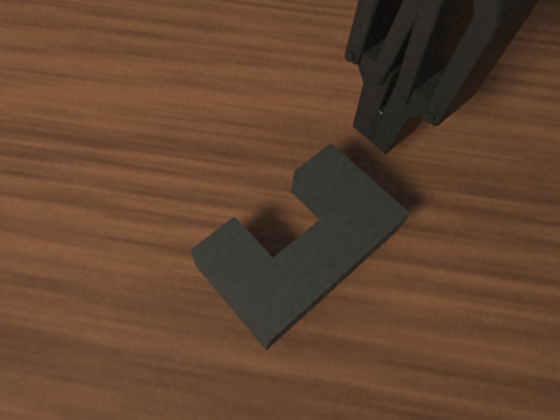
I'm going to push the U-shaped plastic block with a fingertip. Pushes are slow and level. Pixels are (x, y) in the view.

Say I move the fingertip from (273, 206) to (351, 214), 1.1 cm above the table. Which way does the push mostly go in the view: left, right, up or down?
right

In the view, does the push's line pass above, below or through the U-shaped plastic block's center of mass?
Above it

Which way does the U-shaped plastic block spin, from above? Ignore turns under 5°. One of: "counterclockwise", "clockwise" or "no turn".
clockwise
